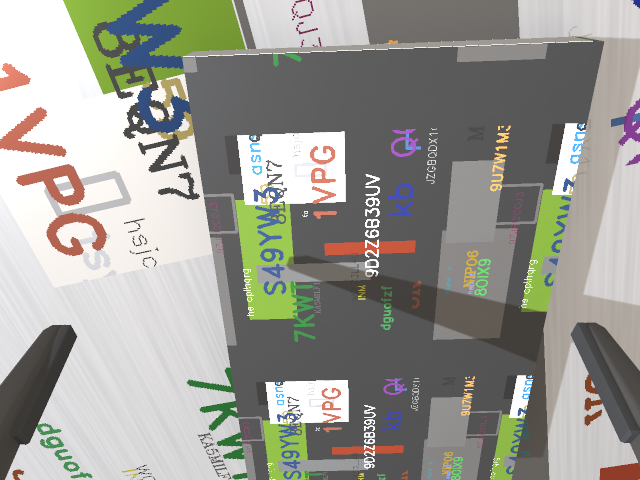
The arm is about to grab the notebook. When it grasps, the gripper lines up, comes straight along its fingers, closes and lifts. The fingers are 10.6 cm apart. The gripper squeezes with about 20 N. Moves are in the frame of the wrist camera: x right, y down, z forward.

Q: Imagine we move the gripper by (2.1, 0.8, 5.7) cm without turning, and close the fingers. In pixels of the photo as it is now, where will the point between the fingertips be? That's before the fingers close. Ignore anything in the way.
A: (384, 322)

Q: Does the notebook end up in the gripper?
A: Yes.

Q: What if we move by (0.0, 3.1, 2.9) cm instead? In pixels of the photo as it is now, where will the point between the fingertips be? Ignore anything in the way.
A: (322, 424)

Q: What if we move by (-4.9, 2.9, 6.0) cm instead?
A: (175, 382)

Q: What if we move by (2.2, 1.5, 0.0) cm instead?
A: (424, 397)

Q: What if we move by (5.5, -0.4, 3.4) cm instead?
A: (516, 292)

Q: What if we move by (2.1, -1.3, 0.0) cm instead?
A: (420, 268)

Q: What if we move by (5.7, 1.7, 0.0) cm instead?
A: (592, 410)

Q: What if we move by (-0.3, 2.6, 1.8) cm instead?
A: (311, 420)

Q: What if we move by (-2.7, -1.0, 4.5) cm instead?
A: (233, 270)
